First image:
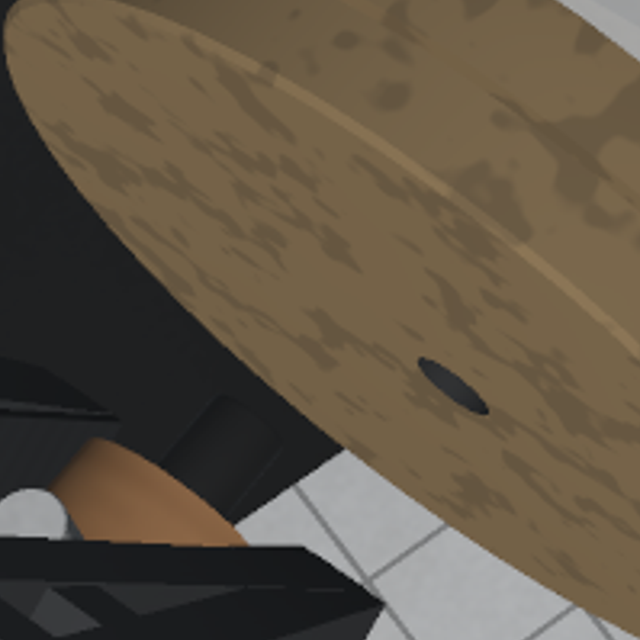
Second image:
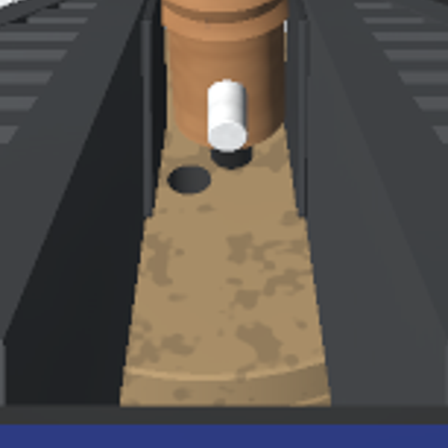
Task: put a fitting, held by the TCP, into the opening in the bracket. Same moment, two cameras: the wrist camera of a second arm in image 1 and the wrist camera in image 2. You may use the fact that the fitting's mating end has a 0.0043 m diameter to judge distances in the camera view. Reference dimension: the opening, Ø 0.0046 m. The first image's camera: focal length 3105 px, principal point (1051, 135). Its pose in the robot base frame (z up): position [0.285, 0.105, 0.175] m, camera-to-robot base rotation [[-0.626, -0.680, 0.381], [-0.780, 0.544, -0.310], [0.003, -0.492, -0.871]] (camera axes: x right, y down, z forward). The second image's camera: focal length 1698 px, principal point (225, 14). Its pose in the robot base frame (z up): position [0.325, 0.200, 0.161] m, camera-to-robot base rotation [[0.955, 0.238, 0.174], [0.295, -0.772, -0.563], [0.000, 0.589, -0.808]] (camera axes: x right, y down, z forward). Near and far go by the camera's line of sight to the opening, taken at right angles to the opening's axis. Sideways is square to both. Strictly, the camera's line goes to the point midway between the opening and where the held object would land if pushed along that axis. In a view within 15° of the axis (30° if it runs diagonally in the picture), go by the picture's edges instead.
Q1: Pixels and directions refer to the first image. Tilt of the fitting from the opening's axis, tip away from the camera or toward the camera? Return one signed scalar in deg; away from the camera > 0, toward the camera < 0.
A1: +2
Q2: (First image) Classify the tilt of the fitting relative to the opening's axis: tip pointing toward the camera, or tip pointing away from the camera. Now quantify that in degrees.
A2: away, 2°
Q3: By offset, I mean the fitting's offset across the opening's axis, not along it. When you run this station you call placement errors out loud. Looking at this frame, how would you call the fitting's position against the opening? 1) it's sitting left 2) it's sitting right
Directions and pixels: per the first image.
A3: 1
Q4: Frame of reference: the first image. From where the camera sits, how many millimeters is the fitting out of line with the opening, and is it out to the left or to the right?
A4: 7 mm, to the left
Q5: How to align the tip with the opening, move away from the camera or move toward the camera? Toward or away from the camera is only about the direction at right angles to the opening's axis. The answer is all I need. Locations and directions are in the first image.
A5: away
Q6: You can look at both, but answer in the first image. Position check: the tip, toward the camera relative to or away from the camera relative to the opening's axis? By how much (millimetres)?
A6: toward, 4 mm
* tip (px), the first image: (249, 420)
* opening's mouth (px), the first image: (453, 386)
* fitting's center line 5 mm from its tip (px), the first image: (183, 500)
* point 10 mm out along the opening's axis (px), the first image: (328, 538)
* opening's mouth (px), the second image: (189, 179)
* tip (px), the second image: (232, 155)
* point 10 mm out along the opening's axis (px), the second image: (186, 104)
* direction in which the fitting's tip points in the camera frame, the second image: [0.04, 0.79, 0.61]
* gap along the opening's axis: 9 mm
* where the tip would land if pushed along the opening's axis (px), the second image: (233, 220)
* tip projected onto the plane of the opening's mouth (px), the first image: (361, 289)
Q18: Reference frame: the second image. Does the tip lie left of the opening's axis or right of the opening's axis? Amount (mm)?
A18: right, 4 mm
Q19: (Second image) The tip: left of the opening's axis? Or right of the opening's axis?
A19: right
